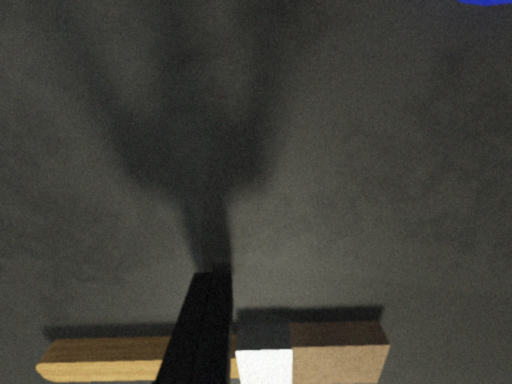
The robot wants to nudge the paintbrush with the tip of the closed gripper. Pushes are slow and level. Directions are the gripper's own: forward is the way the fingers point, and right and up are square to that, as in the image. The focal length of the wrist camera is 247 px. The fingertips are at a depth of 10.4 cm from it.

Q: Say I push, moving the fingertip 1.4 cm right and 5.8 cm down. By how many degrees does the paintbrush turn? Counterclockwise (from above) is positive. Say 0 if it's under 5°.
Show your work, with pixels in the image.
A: The push goes from (214, 288) to (247, 364).
In the image, it goes mostly down.
The center of mass is at (232, 356).
The push's line passes right of the center of mass.
Pushing down, right of the center of mass, turns it clockwise.
Answer: -19
